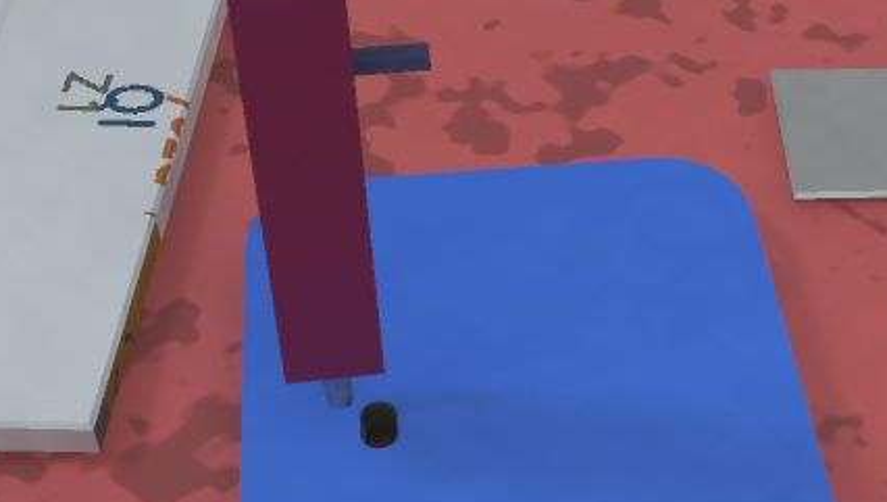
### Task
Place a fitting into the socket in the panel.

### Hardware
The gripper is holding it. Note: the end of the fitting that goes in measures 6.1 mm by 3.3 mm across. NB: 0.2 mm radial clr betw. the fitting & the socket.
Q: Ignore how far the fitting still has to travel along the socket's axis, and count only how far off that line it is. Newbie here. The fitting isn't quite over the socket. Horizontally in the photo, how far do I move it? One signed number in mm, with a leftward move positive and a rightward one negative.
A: -4 mm
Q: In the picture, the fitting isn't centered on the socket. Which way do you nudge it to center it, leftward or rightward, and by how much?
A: Rightward, 4 mm
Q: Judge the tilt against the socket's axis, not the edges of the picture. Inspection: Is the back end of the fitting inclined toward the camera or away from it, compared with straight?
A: The back end is inclined 8° away from the camera.
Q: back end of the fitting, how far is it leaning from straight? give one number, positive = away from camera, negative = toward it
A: +8°
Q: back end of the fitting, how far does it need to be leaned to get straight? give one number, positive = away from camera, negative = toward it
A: -8°
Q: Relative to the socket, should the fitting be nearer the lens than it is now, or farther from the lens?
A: Nearer
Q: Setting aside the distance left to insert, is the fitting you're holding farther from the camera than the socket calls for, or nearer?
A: Farther
